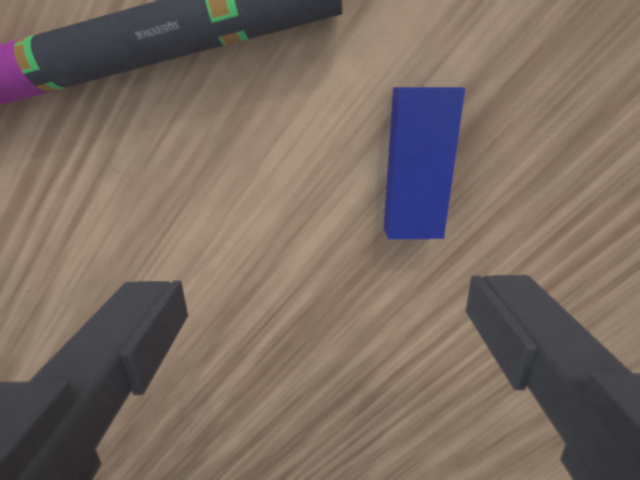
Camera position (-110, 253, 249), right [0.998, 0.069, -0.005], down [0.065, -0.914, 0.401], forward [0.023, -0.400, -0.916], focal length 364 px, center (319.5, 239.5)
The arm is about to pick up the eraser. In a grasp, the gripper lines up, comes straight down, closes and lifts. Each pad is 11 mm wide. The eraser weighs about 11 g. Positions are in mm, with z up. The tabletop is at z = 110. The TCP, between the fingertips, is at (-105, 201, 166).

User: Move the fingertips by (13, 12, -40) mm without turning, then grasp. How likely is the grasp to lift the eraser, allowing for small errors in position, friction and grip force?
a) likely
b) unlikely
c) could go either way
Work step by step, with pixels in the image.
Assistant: Open fingertips: (257, 209) and (469, 205)
Their height above the table: 16 mm
Way in: clear.
Between the pads: nothing. They close 5 mm short of it.
Answer: b

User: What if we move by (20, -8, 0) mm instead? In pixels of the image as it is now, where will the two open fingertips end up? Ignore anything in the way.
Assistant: (259, 325) and (532, 321)

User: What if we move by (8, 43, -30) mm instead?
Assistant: (236, 119) and (492, 113)

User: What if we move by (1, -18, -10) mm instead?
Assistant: (203, 329) and (443, 325)
